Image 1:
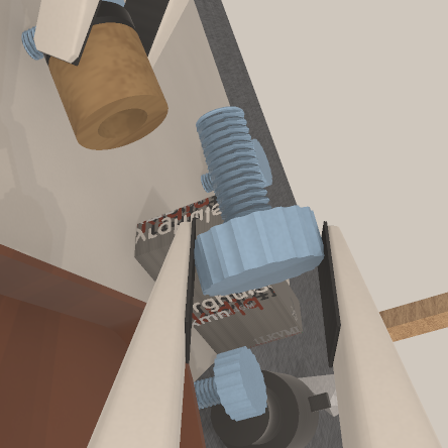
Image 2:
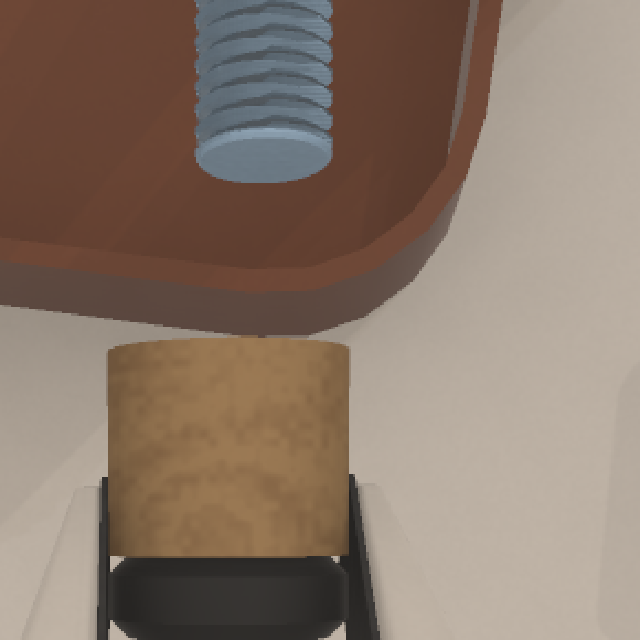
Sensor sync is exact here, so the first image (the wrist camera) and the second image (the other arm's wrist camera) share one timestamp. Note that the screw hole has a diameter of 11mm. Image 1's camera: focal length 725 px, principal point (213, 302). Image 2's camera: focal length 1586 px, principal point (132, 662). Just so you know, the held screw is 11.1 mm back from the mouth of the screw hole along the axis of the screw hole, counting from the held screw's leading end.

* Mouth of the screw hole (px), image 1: (122, 123)
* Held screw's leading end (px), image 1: (219, 117)
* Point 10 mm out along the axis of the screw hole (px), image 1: (139, 165)
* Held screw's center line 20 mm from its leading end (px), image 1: (247, 214)
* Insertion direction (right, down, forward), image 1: [-0.37, -0.91, 0.19]
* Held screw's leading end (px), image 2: (264, 161)
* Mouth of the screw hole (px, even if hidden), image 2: (227, 351)
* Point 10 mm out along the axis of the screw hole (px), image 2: (227, 230)
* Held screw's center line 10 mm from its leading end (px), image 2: (264, 23)
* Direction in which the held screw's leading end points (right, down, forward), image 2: [0.00, 1.00, -0.05]
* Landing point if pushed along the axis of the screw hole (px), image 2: (263, 320)
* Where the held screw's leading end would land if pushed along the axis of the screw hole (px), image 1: (198, 69)
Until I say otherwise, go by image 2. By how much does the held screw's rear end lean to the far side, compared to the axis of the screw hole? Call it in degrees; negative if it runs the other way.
7
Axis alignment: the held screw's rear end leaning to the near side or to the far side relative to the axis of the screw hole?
Far side
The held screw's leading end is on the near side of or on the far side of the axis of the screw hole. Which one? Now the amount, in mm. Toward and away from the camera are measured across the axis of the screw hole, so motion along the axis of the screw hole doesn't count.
19.9 mm to the near side
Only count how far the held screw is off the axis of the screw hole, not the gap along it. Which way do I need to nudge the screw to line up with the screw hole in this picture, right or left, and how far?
Left, 2.8 mm
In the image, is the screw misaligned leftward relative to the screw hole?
No
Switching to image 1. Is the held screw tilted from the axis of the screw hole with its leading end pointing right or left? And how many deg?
7° right
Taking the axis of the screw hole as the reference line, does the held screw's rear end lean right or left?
Left
